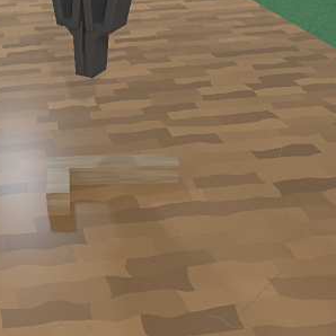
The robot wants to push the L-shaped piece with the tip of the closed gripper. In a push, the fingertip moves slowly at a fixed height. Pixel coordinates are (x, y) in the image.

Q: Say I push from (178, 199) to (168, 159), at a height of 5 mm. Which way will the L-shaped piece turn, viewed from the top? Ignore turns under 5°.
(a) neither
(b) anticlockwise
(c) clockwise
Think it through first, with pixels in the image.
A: In the image, it goes mostly up.
The center of mass is at (99, 174).
The push's line passes right of the center of mass.
Pushing up, right of the center of mass, turns it counterclockwise.
Answer: b
